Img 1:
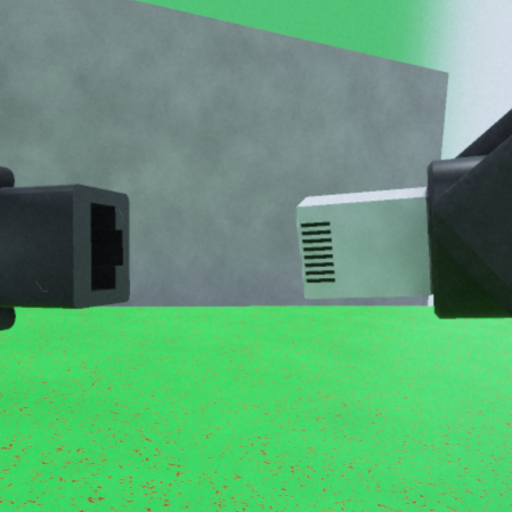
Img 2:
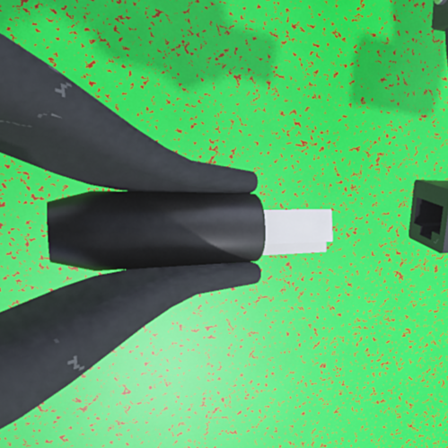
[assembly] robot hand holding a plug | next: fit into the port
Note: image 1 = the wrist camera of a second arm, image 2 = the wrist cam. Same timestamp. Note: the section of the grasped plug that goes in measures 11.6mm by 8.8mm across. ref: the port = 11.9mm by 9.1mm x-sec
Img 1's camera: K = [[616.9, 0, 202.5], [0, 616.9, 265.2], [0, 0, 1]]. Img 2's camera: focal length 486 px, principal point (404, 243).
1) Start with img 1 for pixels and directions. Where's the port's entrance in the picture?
(103, 247)
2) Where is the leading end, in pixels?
(304, 247)
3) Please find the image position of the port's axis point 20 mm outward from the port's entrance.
(242, 245)
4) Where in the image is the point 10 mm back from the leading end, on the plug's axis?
(386, 242)
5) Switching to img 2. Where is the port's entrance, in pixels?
(427, 215)
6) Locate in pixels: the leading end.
(321, 226)
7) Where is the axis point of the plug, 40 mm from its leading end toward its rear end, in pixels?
(106, 231)
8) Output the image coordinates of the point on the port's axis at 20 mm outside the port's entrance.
(353, 215)
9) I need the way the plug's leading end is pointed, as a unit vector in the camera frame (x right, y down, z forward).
[0.83, -0.04, 0.55]
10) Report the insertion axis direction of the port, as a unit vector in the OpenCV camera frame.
[0.86, -0.04, 0.51]
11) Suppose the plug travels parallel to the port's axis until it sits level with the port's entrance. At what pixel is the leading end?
(426, 224)
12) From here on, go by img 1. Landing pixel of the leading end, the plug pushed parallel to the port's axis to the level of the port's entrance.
(111, 249)
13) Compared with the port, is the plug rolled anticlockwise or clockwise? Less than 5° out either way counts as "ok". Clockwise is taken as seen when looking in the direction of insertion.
anticlockwise
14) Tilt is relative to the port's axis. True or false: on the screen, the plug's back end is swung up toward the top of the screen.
True
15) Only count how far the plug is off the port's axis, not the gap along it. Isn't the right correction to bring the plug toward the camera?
Yes
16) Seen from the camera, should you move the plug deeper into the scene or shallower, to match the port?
Shallower
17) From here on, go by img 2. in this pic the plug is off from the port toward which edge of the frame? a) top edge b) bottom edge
b
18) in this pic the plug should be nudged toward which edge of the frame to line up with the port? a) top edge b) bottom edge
a
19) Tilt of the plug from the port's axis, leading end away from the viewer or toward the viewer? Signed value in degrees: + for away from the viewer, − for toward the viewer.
3
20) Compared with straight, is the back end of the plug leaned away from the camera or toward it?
Toward the camera
